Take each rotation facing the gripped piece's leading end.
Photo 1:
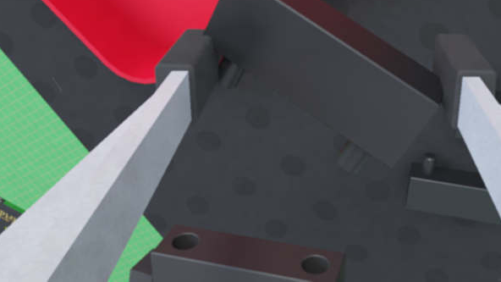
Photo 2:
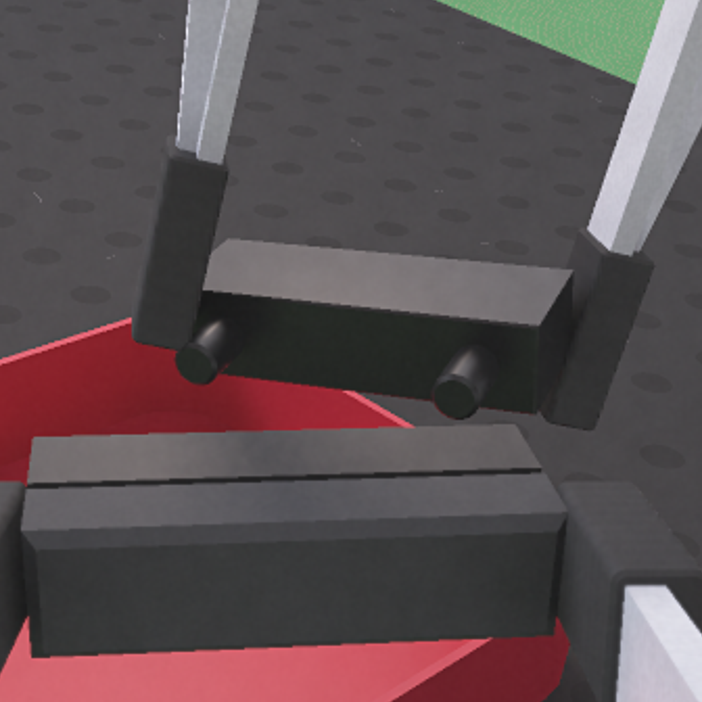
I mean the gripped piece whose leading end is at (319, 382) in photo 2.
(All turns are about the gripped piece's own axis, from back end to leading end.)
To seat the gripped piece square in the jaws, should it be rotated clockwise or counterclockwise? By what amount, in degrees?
Clockwise, 20°
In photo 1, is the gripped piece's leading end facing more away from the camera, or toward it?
Away
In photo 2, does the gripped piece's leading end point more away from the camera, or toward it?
Toward
